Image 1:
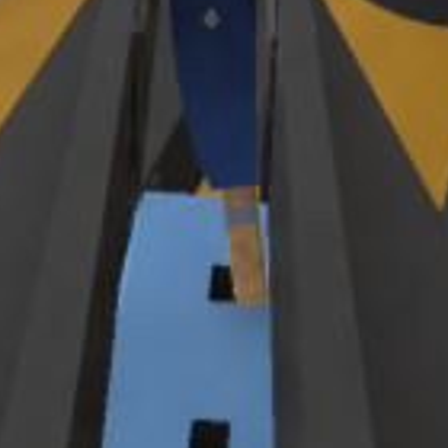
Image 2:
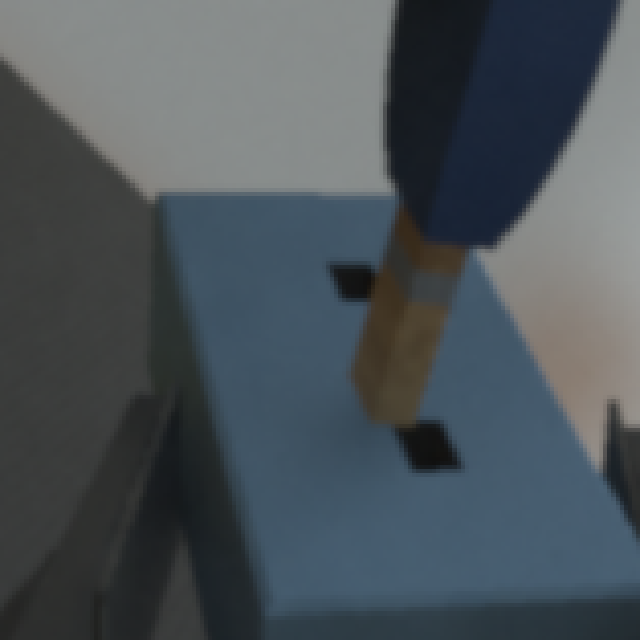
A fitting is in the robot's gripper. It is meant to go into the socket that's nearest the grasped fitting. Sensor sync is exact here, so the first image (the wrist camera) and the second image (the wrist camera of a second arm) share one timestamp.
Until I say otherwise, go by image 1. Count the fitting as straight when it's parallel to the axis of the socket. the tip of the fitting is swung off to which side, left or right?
right
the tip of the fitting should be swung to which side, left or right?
left
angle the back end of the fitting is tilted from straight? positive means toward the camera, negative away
-3°
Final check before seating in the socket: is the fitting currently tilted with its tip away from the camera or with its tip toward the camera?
It is tilted with its tip 3° toward the camera.
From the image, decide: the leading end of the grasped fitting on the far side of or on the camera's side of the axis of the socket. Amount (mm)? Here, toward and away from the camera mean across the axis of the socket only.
Camera's side, 3.2 mm
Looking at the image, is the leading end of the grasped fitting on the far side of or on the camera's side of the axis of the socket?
Camera's side
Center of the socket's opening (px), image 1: (226, 283)
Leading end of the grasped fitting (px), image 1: (251, 289)
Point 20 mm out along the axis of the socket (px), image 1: (235, 112)
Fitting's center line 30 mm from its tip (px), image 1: (216, 17)
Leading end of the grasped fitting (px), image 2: (380, 401)
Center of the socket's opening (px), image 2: (427, 445)
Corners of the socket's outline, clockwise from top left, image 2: (390, 421), (442, 420), (465, 470), (411, 472)
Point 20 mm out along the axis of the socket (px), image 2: (460, 163)
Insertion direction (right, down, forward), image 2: [-0.12, 0.87, 0.47]
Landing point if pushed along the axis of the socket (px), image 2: (378, 422)
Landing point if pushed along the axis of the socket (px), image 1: (250, 303)
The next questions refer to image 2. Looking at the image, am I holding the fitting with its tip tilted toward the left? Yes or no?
Yes
